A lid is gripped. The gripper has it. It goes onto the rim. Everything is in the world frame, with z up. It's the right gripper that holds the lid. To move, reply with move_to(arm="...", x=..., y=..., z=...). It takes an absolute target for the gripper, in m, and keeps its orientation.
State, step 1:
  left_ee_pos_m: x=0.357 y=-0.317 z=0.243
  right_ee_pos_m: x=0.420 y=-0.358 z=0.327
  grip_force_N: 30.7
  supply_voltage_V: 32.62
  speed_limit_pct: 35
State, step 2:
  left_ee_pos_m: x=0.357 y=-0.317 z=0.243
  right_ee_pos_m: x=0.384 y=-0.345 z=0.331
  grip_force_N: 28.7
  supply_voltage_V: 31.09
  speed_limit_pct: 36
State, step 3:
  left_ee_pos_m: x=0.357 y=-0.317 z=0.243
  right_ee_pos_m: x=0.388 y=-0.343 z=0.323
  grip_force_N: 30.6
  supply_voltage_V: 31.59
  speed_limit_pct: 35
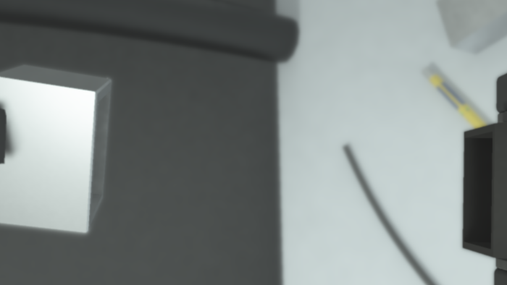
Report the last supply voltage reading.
31.59 V
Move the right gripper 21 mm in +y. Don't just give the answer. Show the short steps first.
Now at x=0.388 y=-0.343 z=0.323
Move by x=0.000 y=0.021 z=0.000
x: 0.388 + 0.000 = 0.388
y: -0.343 + 0.021 = -0.322
z: 0.323 + 0.000 = 0.323
=> move_to(arm="right", x=0.388, y=-0.322, z=0.323)
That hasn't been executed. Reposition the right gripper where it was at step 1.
move_to(arm="right", x=0.420, y=-0.358, z=0.327)
